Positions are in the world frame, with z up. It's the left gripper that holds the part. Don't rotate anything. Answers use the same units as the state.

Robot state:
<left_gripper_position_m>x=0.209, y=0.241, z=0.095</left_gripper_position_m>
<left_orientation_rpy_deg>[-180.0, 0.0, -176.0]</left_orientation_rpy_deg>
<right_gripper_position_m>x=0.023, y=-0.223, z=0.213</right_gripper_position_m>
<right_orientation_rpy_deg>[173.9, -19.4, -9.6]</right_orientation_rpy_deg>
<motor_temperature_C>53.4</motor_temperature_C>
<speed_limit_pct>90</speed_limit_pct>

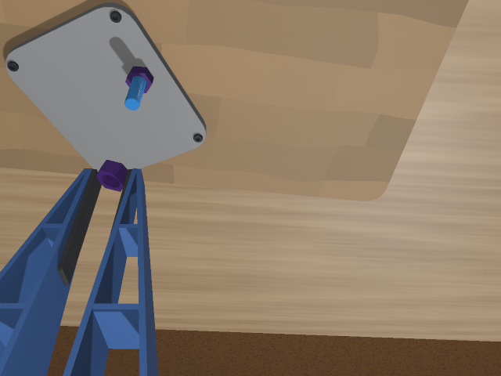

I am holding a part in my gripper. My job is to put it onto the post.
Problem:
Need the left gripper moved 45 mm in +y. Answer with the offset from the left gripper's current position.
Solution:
x=0.000, y=0.045, z=0.000

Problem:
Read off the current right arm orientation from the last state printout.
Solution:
[173.9, -19.4, -9.6]
